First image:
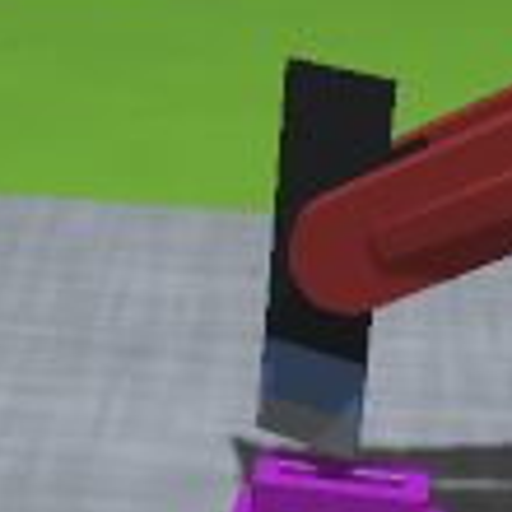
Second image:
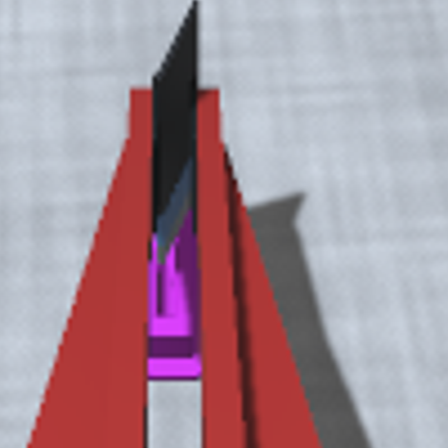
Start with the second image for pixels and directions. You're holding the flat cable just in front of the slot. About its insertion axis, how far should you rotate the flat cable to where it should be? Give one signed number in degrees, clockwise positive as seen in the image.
-24°

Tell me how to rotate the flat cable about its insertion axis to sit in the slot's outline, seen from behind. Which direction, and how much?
Counterclockwise, 24 degrees

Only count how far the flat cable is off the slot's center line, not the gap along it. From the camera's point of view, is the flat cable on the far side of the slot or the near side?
The far side

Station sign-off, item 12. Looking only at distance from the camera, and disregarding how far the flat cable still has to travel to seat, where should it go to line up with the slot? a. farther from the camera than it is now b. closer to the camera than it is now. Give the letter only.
b

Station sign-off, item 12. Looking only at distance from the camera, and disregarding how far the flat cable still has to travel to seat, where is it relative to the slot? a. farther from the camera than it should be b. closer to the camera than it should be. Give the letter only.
a

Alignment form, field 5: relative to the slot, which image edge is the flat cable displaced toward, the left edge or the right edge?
Right edge

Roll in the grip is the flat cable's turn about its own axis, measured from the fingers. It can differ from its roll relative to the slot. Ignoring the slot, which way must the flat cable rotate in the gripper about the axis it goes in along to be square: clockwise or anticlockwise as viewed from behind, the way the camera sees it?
anticlockwise

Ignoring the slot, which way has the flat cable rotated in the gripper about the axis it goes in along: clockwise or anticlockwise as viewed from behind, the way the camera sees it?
clockwise

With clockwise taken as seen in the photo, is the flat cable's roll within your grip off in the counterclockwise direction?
No
